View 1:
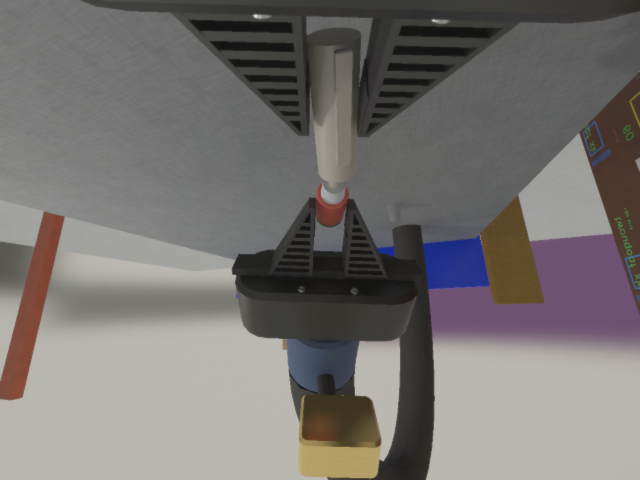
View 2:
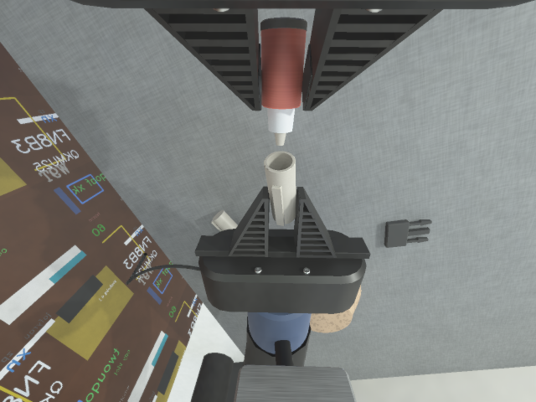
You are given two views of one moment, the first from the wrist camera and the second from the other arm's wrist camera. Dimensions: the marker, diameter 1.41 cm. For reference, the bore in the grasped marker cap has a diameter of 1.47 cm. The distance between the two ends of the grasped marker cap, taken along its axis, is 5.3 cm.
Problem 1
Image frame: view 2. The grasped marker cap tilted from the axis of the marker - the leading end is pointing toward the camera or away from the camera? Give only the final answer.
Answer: Toward
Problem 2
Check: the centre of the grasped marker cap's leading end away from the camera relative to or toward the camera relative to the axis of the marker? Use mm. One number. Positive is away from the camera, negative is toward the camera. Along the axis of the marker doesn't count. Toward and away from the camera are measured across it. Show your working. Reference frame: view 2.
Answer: View 2: leading end at (279, 161), marker at (279, 144)
View 1: leading end at (336, 170), marker at (335, 175)
Let g be the gap along the axis, d the offset away from view 2's camera, and s the offset to the right in view 2
s ≈ 0.1 mm
In view 2 it looks 9.1 mm out along the axis: 0.96 g - 0.3 d = 9.1
In view 1 it looks 2.5 mm out along the axis: 0.52 g + 0.84 d - 0.15 s = 2.5
Solving: g = 8.7 mm, d = -2.4 mm
Final answer: -2.4
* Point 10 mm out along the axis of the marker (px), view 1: (337, 165)
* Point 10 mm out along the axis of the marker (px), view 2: (279, 161)
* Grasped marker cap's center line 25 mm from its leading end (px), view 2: (282, 189)
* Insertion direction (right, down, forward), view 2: [0.00, -0.85, -0.53]
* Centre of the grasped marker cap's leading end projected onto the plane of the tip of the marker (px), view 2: (280, 145)
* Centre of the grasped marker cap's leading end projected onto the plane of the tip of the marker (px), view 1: (335, 180)
